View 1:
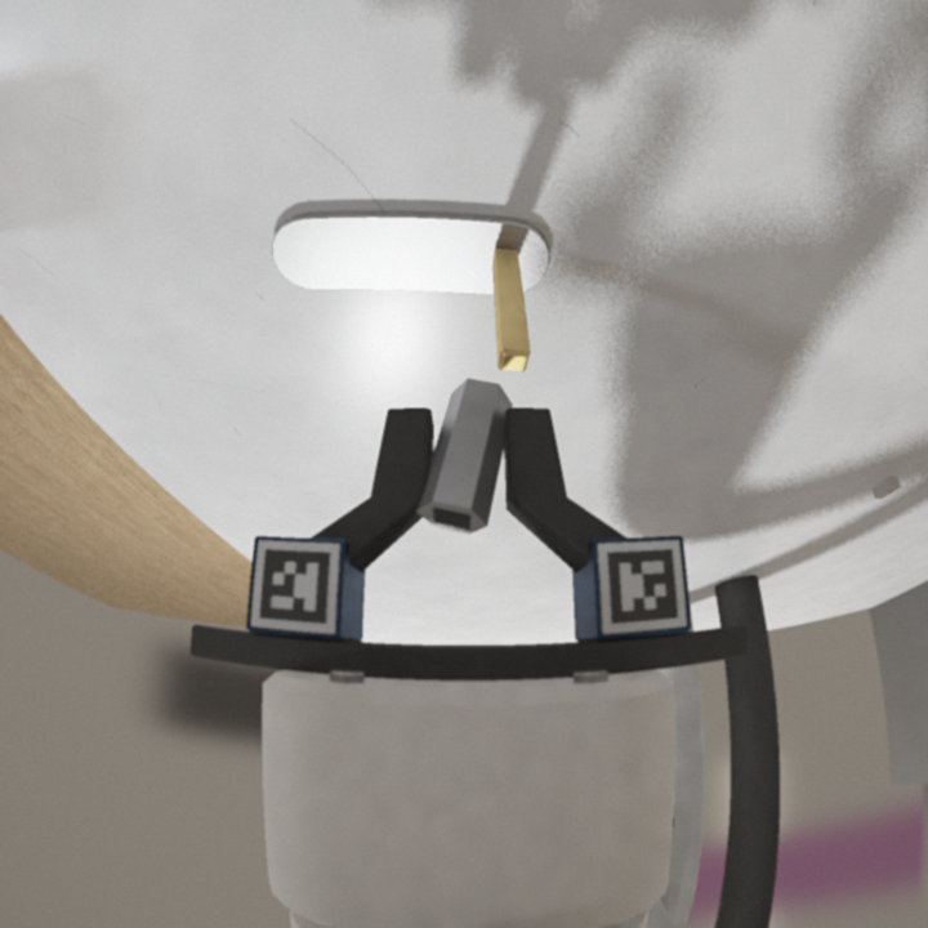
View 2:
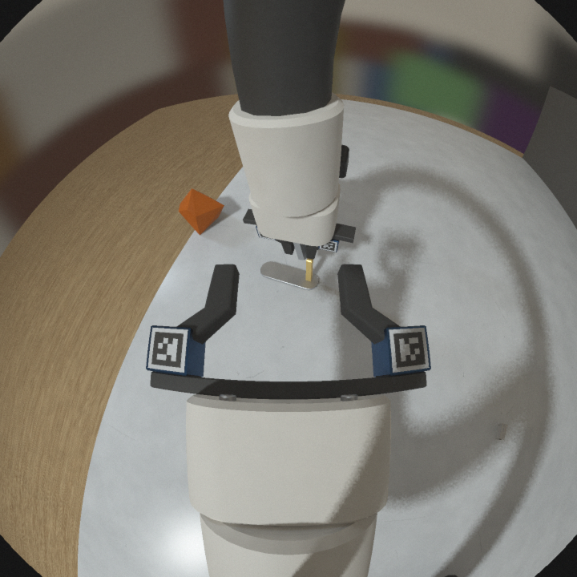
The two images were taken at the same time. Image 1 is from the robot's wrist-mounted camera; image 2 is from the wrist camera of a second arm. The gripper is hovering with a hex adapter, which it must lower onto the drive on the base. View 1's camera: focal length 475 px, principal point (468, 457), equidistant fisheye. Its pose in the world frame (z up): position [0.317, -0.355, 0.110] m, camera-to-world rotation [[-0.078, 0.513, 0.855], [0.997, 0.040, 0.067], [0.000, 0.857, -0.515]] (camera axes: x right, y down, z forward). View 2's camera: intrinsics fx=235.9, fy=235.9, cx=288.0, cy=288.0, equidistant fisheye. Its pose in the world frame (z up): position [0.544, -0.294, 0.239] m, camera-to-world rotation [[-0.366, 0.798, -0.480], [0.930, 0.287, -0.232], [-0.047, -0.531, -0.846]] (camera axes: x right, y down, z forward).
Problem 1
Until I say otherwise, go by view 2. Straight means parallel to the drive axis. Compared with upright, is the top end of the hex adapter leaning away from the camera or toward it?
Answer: away
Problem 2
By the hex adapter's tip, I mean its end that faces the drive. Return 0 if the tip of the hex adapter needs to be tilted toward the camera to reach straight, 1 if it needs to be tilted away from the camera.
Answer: 1
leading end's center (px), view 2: (303, 256)
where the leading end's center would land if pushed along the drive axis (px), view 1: (481, 374)
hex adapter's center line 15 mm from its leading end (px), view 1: (467, 458)
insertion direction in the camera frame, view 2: [0.05, 0.53, 0.85]
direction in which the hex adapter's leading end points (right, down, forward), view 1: [0.21, -0.83, 0.52]
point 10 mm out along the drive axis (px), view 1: (516, 401)
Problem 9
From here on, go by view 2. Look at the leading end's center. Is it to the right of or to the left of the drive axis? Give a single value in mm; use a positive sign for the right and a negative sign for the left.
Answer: -7.3
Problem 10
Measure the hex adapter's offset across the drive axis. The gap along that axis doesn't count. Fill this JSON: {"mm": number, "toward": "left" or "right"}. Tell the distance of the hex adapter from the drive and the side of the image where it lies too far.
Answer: {"mm": 7.3, "toward": "left"}
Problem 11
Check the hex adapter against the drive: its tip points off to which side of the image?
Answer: Right
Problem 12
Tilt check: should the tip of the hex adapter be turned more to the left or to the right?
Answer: left
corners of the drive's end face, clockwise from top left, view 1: (503, 354), (528, 356), (524, 372), (500, 371)
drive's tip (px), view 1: (514, 363)
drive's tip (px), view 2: (309, 258)
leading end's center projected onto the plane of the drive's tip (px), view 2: (303, 260)
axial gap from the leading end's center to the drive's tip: 6.4 mm
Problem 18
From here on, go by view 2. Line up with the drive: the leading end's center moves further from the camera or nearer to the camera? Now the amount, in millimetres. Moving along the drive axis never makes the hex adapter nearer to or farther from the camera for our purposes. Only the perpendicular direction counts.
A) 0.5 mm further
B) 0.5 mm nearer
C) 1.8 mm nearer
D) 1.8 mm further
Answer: D
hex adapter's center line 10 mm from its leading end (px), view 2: (301, 249)
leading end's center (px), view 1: (482, 397)
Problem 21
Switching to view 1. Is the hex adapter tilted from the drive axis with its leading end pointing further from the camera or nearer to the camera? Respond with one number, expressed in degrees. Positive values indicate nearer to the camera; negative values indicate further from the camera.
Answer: -2
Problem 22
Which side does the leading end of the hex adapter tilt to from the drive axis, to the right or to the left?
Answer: right
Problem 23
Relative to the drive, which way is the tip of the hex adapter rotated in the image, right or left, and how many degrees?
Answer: Right, 12 degrees
